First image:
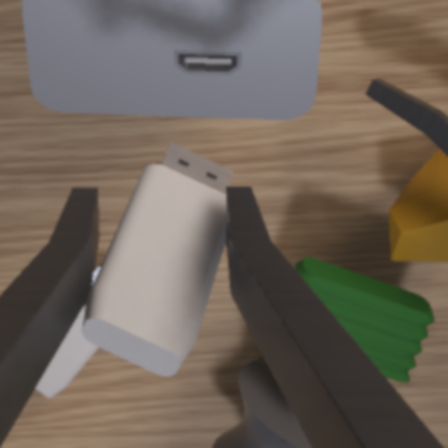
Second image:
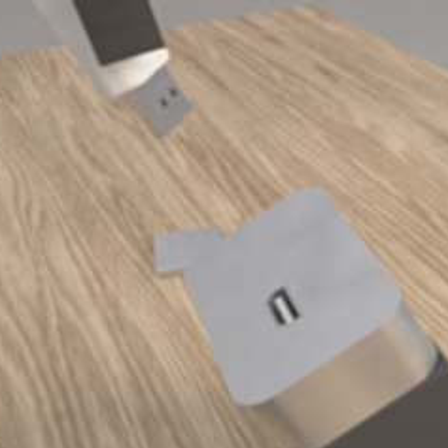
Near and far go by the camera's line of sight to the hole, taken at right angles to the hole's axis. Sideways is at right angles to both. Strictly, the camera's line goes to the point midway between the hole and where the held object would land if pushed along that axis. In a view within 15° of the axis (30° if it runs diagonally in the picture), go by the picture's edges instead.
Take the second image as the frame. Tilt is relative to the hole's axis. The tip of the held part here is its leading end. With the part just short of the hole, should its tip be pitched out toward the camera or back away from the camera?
Back away from the camera
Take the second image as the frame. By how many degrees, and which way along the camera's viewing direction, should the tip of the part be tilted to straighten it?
10.6° away from the camera
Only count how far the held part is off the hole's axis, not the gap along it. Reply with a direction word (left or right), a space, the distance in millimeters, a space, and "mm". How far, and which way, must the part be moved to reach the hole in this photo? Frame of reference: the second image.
left 3.9 mm
